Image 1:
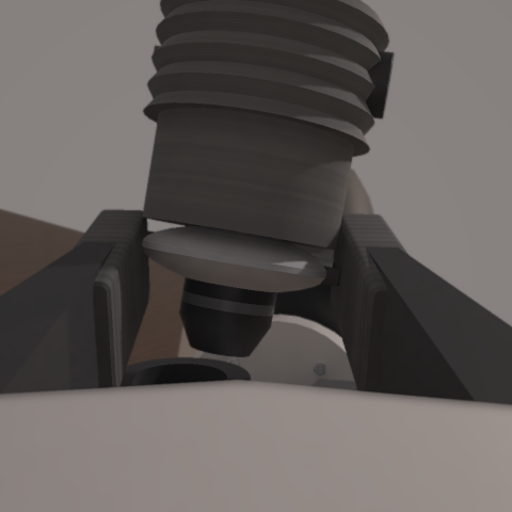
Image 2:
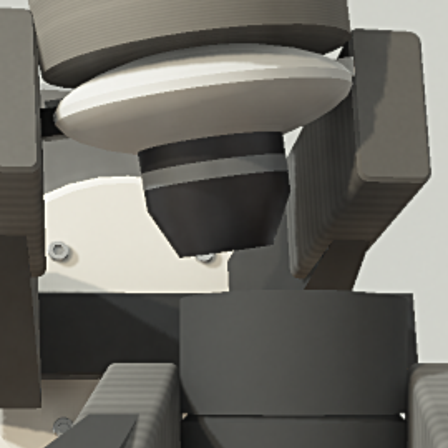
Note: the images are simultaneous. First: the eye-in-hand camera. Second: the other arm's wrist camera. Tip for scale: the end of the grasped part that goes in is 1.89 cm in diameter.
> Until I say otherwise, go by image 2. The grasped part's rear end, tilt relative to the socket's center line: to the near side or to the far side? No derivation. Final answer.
Near side
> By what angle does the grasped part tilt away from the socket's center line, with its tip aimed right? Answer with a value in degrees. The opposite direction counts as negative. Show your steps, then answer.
Tip at (226, 251)
30 mm back along its center line: (190, 9)
If it were straight, that would be at (225, 17)
The difference has a component of 33.4 px left
At about 7.84 px/mm, that's 33.4 / 7.84 = 4.3 mm
Its rear end leans asin(4.3 / 30) = 8° that way, so its tip points right
Answer: 8
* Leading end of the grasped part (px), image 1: (219, 350)
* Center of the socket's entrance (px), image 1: (178, 377)
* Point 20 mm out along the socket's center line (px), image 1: (177, 283)
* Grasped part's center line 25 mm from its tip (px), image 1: (240, 228)
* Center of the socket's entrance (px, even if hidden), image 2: (293, 301)
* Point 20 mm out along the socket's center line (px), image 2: (293, 146)
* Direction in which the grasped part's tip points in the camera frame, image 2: [0.14, 0.97, 0.20]
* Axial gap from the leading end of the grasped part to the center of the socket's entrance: 6.5 mm
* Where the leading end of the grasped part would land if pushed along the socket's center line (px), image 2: (226, 301)
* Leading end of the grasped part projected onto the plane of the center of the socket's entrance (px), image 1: (220, 380)
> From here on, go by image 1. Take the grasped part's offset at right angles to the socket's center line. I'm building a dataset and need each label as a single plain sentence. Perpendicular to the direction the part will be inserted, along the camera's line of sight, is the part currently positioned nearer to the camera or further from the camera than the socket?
It is positioned nearer to the camera.
